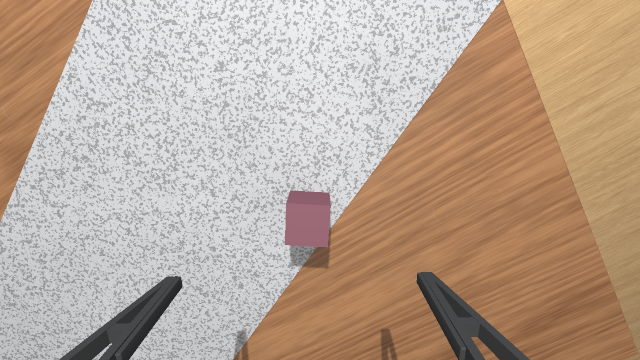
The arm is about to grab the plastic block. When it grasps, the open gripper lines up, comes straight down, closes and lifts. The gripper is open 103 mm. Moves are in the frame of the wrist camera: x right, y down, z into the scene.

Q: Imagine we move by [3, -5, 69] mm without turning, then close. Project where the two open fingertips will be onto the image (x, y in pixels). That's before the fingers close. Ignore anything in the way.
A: [235, 238] and [387, 236]

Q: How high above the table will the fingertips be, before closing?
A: 21 mm

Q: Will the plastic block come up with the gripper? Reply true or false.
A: true
